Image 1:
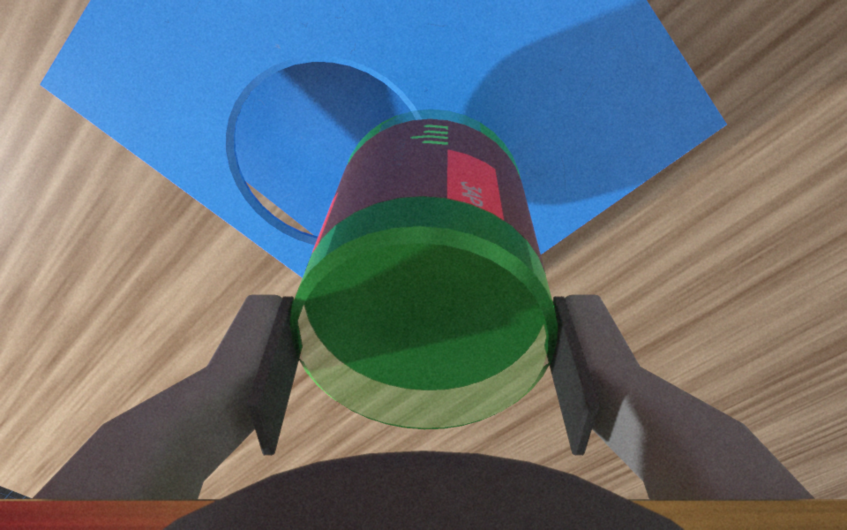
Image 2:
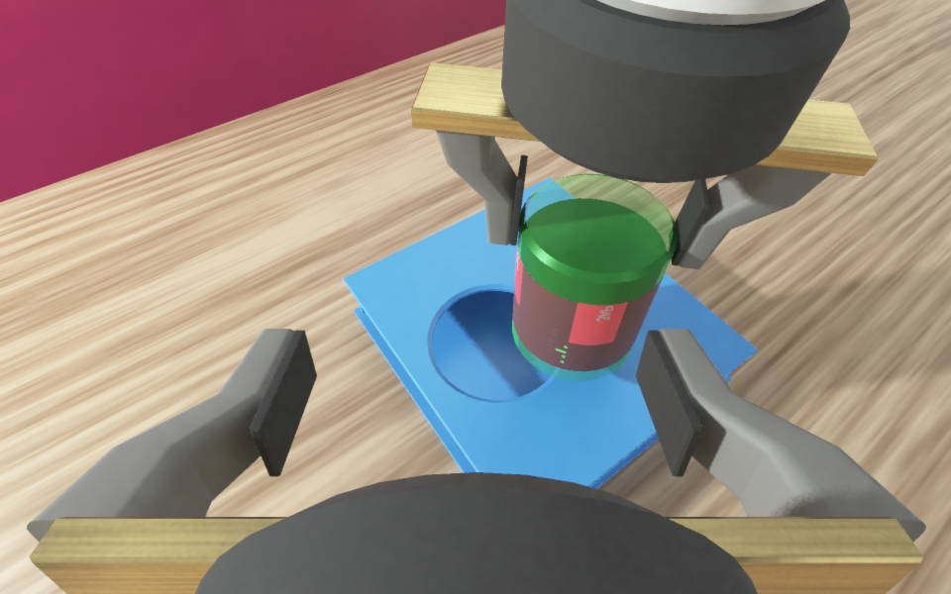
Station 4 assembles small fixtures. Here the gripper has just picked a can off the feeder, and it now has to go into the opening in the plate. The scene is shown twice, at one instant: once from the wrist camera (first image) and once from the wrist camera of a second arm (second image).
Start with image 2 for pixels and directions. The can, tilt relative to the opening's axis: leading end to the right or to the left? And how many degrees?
Right, 2°
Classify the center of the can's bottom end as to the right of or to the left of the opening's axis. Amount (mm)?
Right, 31.9 mm
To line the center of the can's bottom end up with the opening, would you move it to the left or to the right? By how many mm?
Left, 31.9 mm
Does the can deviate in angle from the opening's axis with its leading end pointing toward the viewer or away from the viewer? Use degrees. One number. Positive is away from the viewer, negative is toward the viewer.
-1
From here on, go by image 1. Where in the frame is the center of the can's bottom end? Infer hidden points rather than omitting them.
[431, 194]
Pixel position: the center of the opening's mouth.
[330, 162]
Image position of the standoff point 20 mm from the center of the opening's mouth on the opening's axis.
[319, 192]
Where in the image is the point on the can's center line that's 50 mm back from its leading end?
[425, 302]
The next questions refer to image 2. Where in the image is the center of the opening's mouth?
[496, 338]
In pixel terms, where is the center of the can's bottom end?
[571, 330]
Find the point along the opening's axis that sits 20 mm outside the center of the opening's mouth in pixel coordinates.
[498, 314]
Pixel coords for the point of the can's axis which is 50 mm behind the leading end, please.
[590, 249]
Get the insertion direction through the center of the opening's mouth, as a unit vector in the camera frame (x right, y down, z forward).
[-0.01, 0.59, 0.81]
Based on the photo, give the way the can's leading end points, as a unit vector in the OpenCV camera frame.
[0.02, 0.61, 0.79]
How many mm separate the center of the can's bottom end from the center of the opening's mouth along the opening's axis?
17.2 mm
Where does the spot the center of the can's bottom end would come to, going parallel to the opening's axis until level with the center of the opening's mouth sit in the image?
[565, 350]
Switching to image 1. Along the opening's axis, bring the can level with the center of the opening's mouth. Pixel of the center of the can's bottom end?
[431, 168]
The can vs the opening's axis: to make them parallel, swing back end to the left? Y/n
No
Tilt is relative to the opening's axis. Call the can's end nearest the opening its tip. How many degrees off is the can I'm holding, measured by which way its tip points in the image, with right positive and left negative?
2°
